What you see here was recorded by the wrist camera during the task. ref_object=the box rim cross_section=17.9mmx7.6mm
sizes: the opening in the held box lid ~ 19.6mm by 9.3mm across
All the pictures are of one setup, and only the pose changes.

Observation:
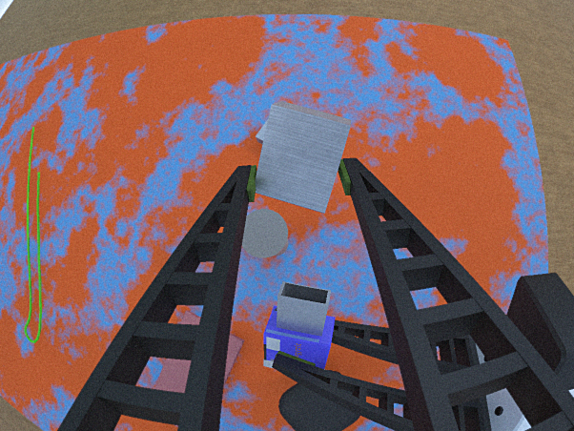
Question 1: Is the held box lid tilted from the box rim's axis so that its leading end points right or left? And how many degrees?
9° left

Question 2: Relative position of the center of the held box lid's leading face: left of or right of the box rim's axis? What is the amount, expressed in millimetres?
7.4 mm left

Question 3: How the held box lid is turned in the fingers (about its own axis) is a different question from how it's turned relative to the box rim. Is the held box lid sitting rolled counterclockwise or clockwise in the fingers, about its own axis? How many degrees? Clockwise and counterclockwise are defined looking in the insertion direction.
12° clockwise

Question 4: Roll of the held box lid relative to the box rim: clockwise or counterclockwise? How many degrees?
0°

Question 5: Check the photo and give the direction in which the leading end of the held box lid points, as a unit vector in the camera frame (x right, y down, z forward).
[-0.23, 0.91, 0.35]

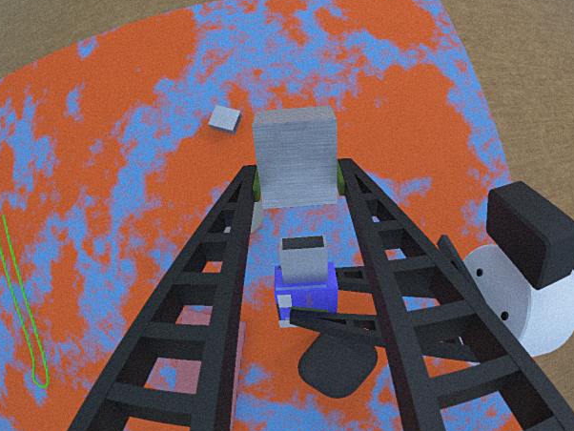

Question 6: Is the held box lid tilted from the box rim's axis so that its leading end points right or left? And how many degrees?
0°

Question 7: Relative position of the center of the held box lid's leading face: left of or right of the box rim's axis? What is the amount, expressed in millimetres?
0.0 mm

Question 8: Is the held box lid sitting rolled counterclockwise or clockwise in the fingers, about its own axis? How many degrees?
0°

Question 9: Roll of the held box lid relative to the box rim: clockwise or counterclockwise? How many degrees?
0°

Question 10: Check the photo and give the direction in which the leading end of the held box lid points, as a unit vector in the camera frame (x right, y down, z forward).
[0.06, 0.87, 0.49]

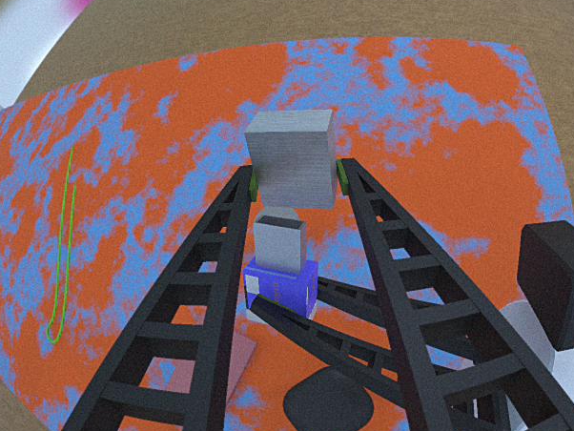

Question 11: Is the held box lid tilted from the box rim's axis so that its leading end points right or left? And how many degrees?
8° right

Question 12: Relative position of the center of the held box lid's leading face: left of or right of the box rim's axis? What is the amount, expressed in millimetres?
7.5 mm right

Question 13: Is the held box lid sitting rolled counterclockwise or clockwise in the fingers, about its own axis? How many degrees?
14° clockwise

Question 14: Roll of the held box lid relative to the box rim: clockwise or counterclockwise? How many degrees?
5° counterclockwise

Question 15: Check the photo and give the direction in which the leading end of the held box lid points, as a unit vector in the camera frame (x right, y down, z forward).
[0.13, 0.79, 0.60]

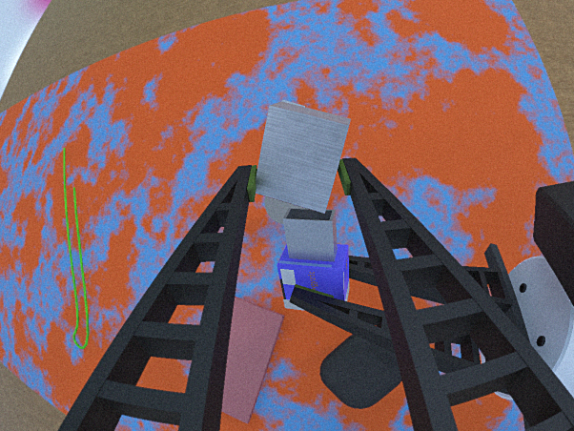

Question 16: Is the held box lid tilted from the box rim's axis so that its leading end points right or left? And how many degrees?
18° left

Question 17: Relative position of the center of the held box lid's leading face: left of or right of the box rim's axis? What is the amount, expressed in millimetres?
4.8 mm left

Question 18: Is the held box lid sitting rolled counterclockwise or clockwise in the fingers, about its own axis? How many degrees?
14° clockwise

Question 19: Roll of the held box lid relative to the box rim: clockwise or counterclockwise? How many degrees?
2° counterclockwise

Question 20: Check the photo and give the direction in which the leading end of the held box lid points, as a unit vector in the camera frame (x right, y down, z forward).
[-0.21, 0.91, 0.37]

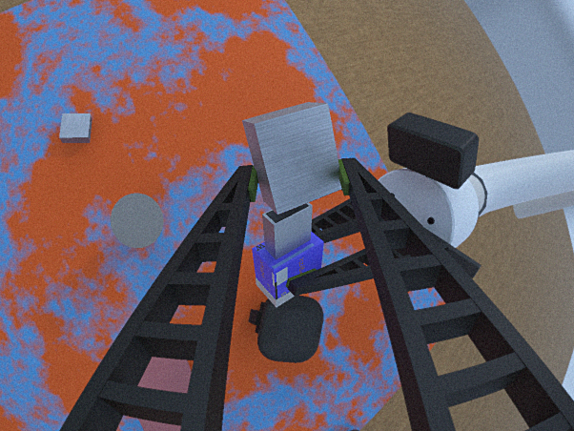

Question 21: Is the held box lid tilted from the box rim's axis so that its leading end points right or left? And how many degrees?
12° right

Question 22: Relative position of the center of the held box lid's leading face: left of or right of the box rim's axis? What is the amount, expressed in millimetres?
5.3 mm right

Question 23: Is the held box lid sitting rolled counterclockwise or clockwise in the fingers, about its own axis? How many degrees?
24° counterclockwise

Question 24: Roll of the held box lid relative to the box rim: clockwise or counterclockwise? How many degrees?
12° clockwise

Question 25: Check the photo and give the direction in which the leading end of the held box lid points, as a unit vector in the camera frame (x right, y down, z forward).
[0.20, 0.91, 0.35]

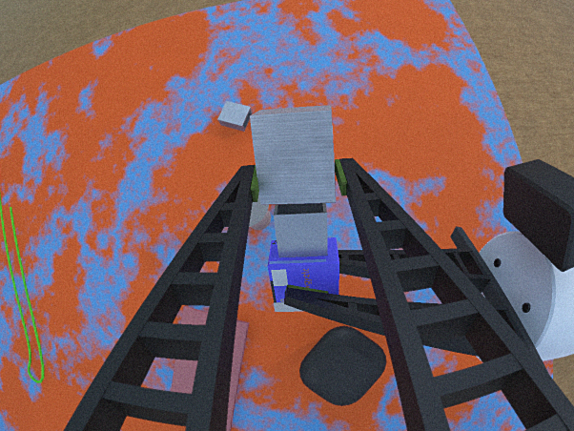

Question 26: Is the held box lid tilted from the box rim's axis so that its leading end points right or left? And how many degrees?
0°

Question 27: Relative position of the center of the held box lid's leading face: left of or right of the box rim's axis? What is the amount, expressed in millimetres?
0.2 mm right

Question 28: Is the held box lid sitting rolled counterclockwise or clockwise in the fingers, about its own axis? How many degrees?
8° clockwise

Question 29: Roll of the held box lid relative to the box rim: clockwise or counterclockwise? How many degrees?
5° clockwise

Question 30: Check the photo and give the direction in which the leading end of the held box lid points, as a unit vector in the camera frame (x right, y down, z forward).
[0.08, 0.94, 0.34]

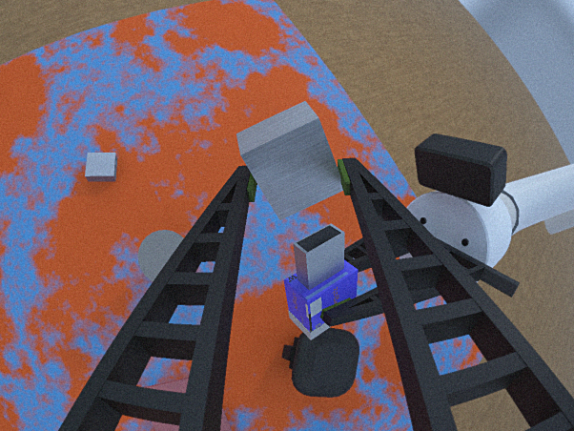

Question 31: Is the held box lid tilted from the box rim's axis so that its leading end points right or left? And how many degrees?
16° right

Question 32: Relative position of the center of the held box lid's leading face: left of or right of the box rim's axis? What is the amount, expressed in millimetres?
3.2 mm left

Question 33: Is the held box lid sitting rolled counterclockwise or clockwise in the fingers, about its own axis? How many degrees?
13° counterclockwise

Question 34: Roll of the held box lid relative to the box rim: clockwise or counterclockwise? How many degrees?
23° clockwise

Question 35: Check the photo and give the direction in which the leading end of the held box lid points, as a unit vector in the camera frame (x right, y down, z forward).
[0.35, 0.71, 0.62]

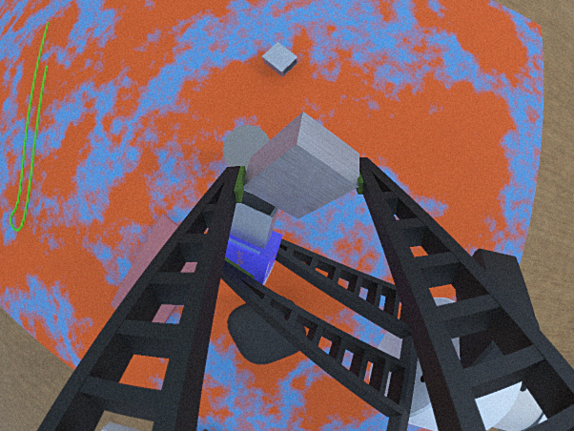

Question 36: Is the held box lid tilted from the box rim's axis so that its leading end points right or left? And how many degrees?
27° left

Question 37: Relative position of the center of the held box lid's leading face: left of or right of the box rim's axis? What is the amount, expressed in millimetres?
6.1 mm right

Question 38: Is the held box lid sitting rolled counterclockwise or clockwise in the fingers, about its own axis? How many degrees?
14° clockwise

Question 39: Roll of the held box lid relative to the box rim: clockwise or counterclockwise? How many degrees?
17° counterclockwise

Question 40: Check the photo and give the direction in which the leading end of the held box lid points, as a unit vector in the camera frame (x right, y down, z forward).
[-0.63, 0.41, 0.66]
